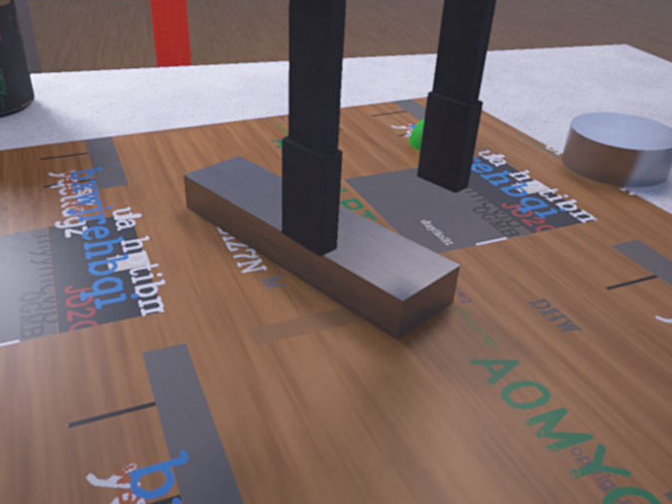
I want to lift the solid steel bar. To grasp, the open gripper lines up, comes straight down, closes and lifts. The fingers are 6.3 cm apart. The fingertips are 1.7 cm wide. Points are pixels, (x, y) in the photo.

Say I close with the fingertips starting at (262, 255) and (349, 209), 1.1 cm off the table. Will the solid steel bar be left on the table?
No.
